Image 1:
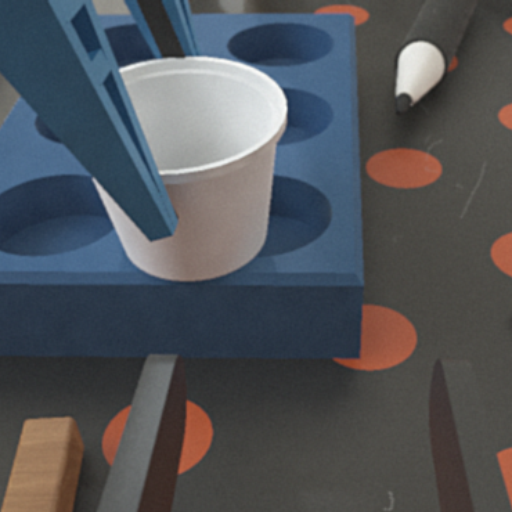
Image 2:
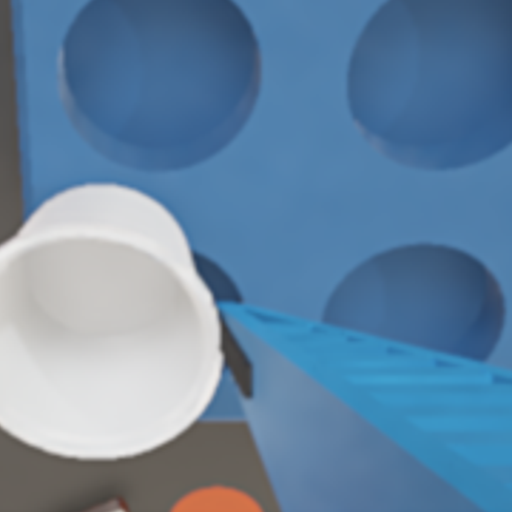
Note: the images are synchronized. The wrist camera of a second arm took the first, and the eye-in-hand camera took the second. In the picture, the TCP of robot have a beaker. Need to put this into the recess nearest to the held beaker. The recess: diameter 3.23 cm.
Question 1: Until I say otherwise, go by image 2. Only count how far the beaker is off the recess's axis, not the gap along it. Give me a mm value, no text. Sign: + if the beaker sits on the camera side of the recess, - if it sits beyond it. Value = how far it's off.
12.4

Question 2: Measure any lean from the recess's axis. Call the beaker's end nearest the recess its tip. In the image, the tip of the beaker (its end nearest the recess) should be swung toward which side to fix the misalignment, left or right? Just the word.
left

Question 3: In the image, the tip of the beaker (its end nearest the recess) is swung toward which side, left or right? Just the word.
right

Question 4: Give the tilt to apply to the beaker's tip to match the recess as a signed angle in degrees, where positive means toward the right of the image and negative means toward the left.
-3°

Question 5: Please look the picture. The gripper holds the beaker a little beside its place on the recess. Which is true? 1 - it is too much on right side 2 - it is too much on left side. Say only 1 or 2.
2

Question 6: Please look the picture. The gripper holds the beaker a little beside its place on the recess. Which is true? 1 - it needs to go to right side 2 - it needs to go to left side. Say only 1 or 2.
1
